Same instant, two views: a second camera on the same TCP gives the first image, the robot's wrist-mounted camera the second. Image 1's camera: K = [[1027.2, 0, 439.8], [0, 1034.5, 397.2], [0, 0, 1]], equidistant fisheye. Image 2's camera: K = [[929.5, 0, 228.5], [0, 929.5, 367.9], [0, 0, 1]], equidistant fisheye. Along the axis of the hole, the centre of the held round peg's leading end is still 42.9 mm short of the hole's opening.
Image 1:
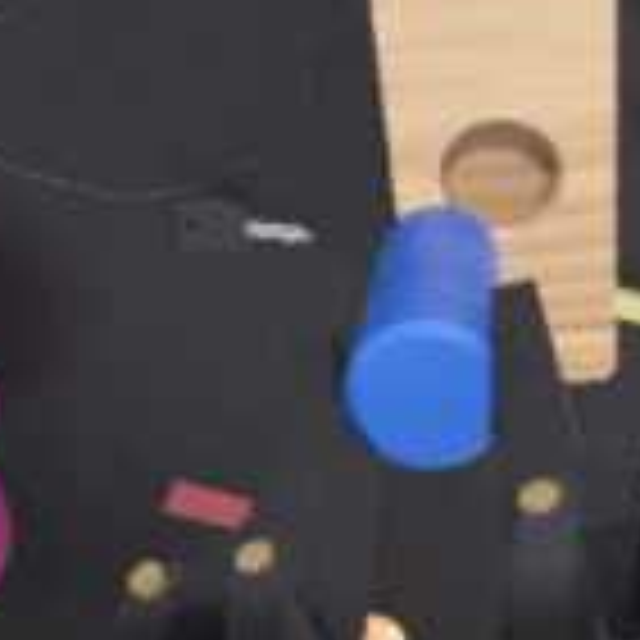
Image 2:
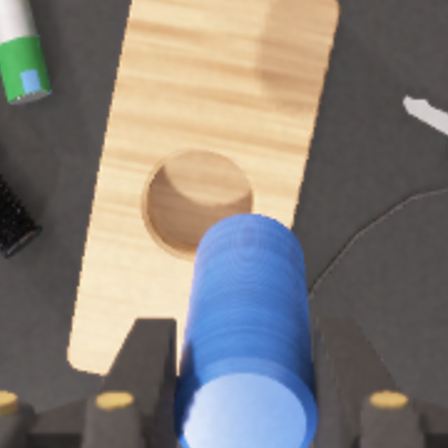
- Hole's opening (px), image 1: (498, 179)
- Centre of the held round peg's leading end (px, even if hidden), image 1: (440, 261)
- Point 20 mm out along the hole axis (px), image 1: (502, 218)
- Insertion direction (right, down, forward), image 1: [0.00, -0.62, 0.79]
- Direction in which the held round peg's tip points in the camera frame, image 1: [0.03, -0.43, 0.90]
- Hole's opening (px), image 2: (199, 204)
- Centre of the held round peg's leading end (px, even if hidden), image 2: (249, 260)
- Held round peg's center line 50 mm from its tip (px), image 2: (246, 375)
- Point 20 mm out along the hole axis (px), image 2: (197, 216)
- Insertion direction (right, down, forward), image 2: [0.00, -0.32, 0.95]
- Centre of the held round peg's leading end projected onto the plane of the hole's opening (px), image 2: (246, 227)
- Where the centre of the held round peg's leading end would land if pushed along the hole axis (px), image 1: (441, 170)
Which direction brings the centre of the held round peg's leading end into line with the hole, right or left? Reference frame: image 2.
Left
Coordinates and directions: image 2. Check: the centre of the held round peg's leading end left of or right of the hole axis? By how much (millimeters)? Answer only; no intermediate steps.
Right, 13 mm
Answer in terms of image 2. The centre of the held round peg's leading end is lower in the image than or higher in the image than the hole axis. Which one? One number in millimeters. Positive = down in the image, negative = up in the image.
6
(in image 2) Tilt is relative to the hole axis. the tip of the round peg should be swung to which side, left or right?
left
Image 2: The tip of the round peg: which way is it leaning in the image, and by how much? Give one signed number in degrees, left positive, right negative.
-2°
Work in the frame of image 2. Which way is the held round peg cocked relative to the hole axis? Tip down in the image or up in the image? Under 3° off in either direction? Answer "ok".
Up
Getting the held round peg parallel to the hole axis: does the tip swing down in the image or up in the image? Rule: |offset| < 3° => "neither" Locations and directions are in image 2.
Down
